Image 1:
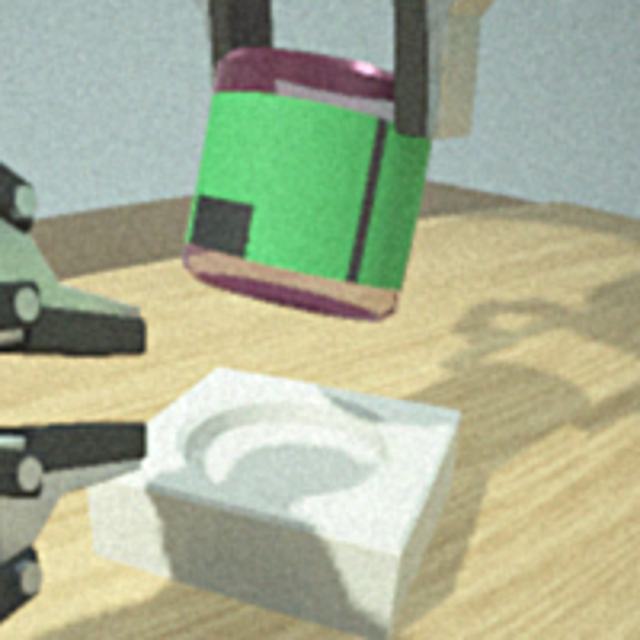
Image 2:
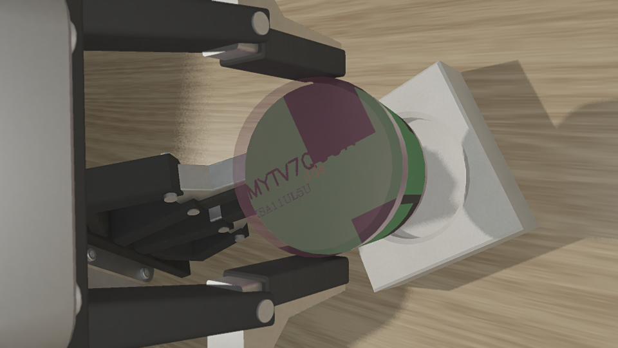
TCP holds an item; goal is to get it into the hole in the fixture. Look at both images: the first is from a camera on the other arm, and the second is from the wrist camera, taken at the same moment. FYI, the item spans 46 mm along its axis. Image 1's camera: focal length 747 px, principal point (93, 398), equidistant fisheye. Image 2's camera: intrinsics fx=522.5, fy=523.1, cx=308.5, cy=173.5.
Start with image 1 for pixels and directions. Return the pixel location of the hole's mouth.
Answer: (287, 437)

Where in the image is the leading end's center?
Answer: (287, 295)

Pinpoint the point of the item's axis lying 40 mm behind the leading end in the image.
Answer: (325, 103)

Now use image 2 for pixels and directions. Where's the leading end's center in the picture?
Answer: (358, 173)

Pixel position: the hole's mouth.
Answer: (404, 177)

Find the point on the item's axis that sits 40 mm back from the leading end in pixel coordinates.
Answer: (317, 167)

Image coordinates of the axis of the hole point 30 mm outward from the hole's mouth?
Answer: (363, 173)

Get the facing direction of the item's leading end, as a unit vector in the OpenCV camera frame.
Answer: [0.35, 0.04, 0.94]

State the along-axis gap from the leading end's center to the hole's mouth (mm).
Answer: 32.5 mm

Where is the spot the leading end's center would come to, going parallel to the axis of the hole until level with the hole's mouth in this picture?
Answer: (403, 177)

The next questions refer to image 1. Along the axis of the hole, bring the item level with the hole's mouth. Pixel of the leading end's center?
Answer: (286, 437)

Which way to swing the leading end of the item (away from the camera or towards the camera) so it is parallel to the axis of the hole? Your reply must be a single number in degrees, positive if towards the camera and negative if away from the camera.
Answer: -10

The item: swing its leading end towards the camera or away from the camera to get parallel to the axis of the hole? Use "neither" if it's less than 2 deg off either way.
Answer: away

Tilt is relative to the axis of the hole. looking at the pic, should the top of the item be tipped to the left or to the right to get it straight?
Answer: left

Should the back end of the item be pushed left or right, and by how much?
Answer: Left, 12°

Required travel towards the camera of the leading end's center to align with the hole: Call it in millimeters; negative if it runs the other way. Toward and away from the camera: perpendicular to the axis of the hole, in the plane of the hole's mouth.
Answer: -0.3
